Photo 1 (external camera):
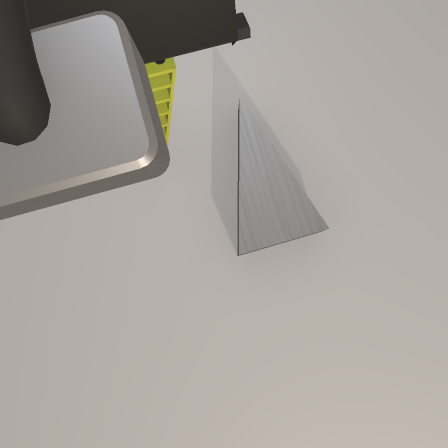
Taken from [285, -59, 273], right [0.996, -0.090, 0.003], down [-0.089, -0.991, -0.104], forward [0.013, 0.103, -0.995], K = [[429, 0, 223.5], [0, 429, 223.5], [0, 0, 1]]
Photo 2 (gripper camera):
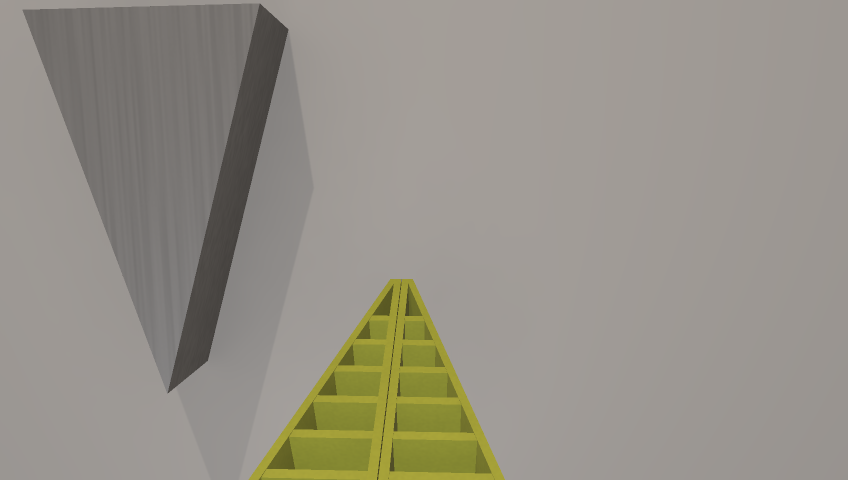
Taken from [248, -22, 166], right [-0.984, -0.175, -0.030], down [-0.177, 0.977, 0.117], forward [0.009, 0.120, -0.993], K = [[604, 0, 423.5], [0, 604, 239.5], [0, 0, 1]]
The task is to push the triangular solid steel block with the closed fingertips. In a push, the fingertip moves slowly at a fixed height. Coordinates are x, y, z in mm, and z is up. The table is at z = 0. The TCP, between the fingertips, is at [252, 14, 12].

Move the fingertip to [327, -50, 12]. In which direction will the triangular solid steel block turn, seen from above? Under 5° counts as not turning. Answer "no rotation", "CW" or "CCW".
CCW
